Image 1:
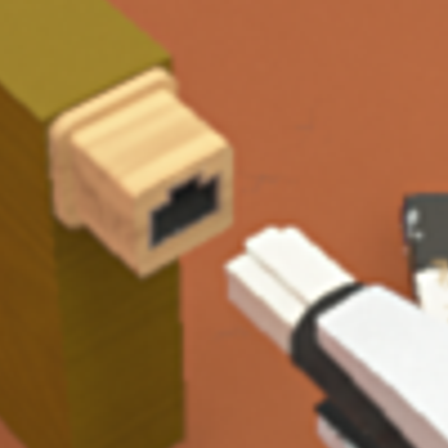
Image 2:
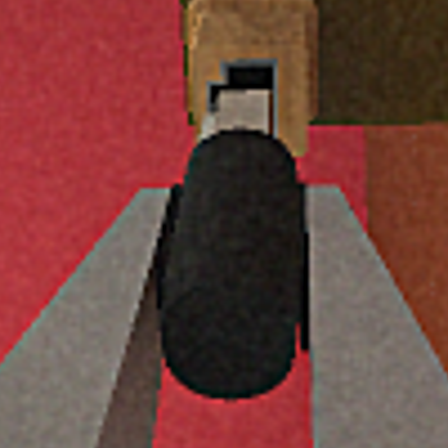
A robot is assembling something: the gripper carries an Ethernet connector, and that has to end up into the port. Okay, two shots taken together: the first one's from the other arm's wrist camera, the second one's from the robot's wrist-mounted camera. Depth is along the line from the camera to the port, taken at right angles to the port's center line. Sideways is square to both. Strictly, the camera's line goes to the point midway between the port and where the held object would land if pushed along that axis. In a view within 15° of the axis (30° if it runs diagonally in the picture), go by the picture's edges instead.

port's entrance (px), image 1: [185, 210]
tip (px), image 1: [258, 261]
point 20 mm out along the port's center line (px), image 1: [270, 288]
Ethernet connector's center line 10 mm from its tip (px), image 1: [303, 301]
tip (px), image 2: [246, 131]
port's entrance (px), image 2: [250, 102]
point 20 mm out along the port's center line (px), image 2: [245, 162]
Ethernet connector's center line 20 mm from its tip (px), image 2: [240, 201]
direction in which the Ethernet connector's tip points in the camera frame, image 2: [0.02, -0.52, 0.85]
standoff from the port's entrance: 14.7 mm
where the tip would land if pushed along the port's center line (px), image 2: [250, 89]
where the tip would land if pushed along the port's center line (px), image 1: [196, 204]

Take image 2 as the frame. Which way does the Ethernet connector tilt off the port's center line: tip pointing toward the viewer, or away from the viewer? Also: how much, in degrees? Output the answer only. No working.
0 deg

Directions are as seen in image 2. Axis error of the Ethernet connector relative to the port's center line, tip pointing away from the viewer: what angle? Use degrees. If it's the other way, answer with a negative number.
0

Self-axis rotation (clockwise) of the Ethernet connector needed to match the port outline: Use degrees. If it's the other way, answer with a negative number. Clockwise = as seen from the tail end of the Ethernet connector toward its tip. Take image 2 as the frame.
1

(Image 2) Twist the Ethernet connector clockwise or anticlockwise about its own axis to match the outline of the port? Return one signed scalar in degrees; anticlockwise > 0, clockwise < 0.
-1

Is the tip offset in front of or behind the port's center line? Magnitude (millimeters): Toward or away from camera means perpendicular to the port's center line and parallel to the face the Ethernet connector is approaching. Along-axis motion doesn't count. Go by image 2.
2.0 mm in front

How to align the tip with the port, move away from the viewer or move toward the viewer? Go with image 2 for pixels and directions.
away

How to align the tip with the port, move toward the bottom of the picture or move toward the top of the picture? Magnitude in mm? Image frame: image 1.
1.7 mm down

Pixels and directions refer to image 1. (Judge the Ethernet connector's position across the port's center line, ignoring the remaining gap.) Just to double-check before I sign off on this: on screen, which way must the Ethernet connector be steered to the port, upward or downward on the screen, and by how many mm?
Downward, 1.7 mm
